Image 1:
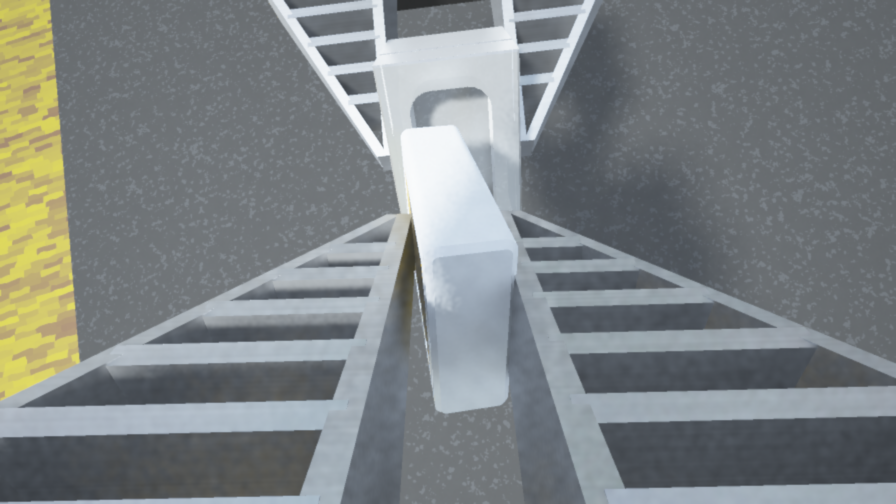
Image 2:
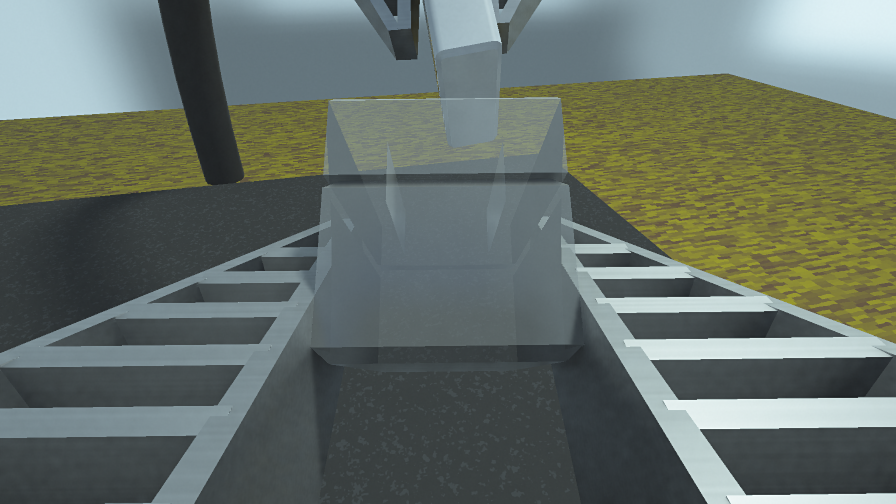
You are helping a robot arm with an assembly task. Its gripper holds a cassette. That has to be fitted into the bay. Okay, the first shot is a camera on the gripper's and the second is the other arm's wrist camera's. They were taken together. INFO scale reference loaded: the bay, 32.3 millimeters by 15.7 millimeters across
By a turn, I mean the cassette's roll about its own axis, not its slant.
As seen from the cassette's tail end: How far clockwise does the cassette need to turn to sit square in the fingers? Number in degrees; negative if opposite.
0
